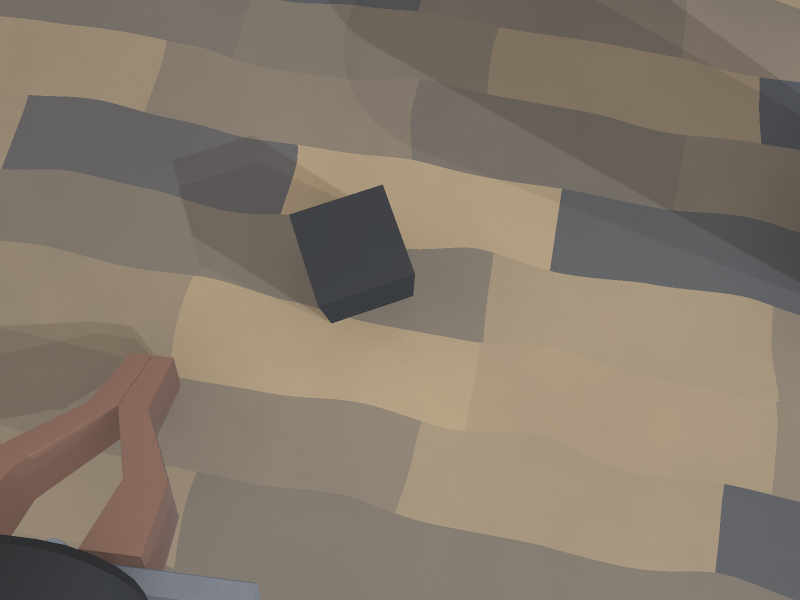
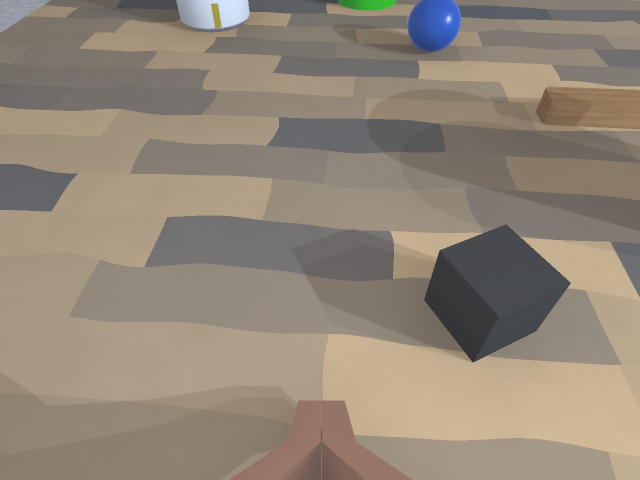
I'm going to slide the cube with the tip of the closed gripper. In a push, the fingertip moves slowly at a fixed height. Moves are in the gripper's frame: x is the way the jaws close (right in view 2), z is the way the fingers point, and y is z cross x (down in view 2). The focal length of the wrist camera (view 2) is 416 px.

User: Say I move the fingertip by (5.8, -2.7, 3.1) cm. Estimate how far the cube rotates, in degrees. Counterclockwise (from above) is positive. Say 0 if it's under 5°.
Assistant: 0
